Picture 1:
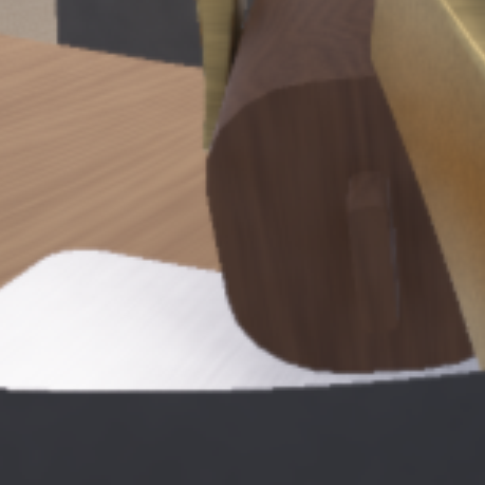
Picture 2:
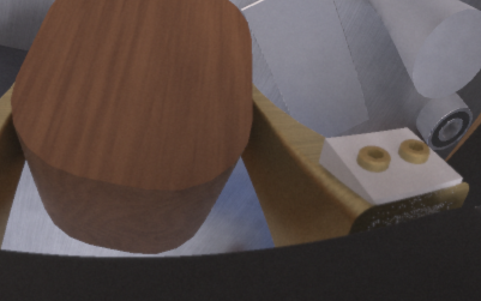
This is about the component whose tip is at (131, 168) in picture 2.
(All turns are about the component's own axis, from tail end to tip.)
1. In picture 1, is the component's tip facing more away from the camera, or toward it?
Toward

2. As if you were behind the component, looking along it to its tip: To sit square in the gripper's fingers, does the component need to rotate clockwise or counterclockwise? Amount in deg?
Counterclockwise, 11°

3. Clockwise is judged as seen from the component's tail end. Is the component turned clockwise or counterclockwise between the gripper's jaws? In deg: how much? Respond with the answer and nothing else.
Clockwise, 11°

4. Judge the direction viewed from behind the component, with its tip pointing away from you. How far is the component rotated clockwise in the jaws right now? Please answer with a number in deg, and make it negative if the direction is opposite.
11

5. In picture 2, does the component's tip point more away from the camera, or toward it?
Away

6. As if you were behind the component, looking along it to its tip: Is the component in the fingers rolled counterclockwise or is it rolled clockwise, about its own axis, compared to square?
Clockwise
